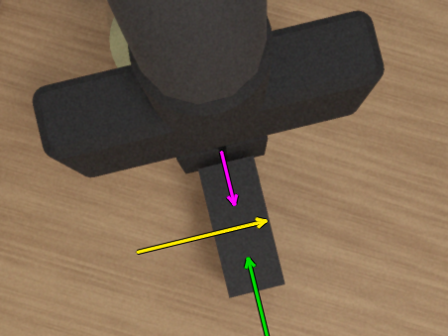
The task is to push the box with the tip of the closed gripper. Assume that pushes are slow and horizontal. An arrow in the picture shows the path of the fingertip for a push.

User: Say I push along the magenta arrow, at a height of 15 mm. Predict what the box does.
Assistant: It slides along with almost no turn.

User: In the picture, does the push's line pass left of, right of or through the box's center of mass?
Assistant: Through it

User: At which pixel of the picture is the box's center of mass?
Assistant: [241, 230]

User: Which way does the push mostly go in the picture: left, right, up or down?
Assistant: down

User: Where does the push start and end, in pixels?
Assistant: From [221, 152] to [234, 204]
